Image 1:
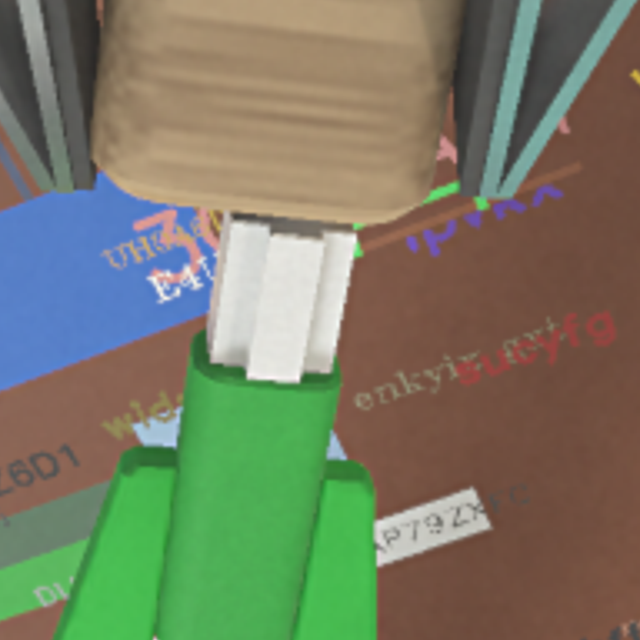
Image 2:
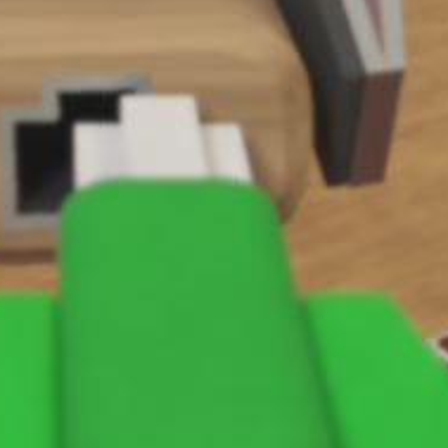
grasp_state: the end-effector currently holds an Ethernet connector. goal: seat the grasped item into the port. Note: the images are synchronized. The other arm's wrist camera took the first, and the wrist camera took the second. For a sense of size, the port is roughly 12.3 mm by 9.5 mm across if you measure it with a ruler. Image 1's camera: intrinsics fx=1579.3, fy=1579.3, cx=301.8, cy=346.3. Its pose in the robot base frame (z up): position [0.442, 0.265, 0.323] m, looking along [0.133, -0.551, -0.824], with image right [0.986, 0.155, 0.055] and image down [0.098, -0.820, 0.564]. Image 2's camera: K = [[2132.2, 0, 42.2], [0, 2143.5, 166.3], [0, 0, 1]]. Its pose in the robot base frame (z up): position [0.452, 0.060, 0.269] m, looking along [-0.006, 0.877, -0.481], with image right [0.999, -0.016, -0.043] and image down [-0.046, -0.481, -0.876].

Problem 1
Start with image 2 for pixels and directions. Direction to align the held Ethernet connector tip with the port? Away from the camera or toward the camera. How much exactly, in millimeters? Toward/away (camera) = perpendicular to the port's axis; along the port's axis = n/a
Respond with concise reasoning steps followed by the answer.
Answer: Image 2: tip at (155, 166), port at (98, 165)
Image 1: tip at (291, 212), port at (250, 181)
Let g be the gap along the axis, d the offset away from image 2's camera, and s the offset to the right in image 2
s ≈ 4.1 mm
In image 2 it looks 0.5 mm out along the axis: 0.34 g + 0.94 d - 0.04 s = 0.5
In image 1 it looks 2.3 mm out along the axis: 0.95 g - 0.33 d = 2.3
Solving: g = 2.4 mm, d = -0.2 mm
So: Away, 0.2 mm
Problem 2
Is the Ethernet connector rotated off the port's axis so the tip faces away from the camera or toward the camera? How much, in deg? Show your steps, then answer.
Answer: If it were straight, the Ethernet connector would be seen about 20° from end-on
It's seen about 23° from end-on
Its tail end leans 23 - 20 = 3° away from the camera, so its tip points toward the camera
So: Toward, 3°
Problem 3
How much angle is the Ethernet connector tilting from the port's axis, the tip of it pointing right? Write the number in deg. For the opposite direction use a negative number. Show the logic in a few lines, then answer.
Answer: Tip at (155, 166)
30 mm back along its center line: (180, 361)
If it were straight, that would be at (186, 340)
The difference has a component of 8.0 px left
At about 16.95 px/mm, that's 8.0 / 16.95 = 0.5 mm
Its tail end leans asin(0.5 / 30) = 1° that way, so its tip points right
So: 1
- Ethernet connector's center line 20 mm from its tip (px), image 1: (259, 398)
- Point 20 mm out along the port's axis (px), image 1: (223, 374)
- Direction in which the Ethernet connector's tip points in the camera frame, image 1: [0.16, -0.88, -0.46]
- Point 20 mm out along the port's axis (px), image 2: (108, 271)
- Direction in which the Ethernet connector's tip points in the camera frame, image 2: [0.00, -0.38, 0.92]
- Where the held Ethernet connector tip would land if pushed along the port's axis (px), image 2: (153, 155)
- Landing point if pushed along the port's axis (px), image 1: (295, 188)
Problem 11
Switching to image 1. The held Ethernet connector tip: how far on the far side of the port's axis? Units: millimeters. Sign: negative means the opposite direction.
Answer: -0.2
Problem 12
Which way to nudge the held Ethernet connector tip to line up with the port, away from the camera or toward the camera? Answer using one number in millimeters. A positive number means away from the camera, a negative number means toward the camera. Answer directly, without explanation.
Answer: 0.2
